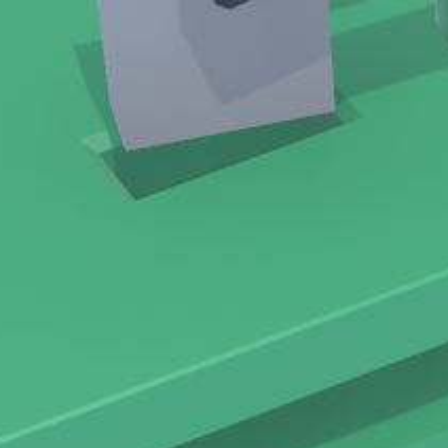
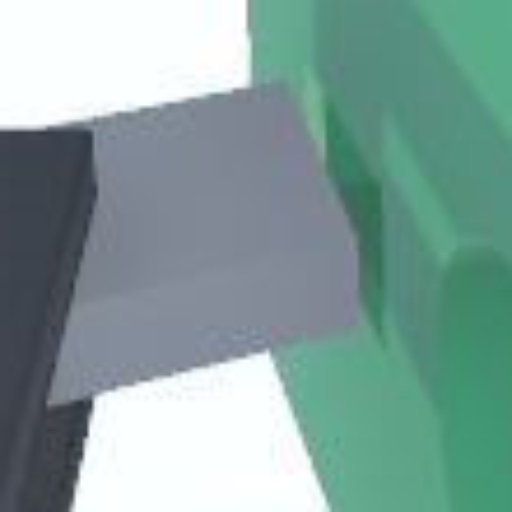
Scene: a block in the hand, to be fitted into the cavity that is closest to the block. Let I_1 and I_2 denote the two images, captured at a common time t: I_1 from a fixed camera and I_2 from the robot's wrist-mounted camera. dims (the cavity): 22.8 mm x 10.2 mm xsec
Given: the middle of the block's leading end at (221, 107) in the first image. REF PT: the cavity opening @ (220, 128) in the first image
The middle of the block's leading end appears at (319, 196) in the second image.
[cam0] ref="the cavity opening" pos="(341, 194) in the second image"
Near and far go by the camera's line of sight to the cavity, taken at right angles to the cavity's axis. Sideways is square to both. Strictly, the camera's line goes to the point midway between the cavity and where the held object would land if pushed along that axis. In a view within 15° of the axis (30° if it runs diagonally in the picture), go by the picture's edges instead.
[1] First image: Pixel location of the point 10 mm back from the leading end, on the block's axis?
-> (213, 22)
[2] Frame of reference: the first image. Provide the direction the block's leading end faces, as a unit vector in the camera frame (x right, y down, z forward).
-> [0.08, 0.72, 0.69]
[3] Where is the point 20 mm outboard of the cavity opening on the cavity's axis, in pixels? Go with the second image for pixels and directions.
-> (98, 233)
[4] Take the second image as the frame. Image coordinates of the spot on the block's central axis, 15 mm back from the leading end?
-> (137, 237)
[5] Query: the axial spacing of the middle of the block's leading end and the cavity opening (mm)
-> 2.1 mm
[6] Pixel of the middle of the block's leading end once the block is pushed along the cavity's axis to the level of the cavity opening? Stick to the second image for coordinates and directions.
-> (343, 192)
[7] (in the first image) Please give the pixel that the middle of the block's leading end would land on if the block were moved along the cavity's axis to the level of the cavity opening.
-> (224, 124)
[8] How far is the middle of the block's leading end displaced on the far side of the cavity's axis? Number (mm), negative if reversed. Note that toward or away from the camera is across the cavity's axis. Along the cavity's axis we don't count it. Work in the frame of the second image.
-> -0.8
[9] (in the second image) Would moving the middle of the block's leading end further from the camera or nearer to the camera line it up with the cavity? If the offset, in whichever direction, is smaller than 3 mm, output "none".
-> none
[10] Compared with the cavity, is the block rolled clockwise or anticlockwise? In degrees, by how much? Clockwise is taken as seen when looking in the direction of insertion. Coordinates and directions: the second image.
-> clockwise, 12.0 deg
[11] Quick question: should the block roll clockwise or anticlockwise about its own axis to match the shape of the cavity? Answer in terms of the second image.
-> anticlockwise
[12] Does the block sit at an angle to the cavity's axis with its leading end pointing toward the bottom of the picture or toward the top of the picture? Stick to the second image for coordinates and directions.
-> up
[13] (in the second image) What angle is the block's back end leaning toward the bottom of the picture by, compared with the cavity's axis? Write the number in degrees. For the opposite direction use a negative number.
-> +3.2
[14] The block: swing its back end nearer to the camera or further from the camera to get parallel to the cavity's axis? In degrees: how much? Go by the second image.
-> further, 0.6 deg
